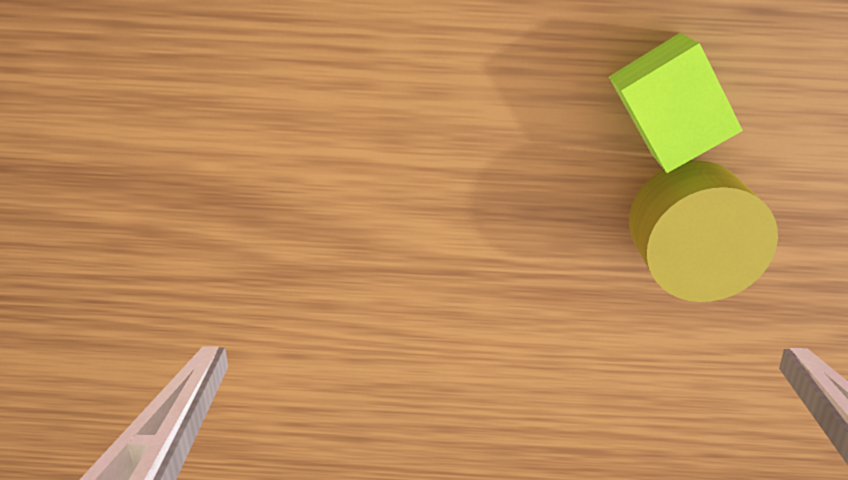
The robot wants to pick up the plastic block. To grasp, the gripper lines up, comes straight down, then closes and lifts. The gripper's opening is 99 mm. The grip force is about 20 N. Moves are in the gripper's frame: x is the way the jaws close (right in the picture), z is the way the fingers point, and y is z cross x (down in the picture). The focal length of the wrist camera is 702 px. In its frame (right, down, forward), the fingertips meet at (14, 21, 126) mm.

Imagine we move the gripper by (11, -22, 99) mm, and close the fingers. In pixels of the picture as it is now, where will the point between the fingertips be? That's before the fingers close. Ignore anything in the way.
(516, 95)

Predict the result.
A finger hits the plastic block on the way in.

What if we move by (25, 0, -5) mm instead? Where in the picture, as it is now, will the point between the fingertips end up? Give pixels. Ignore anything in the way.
(649, 374)
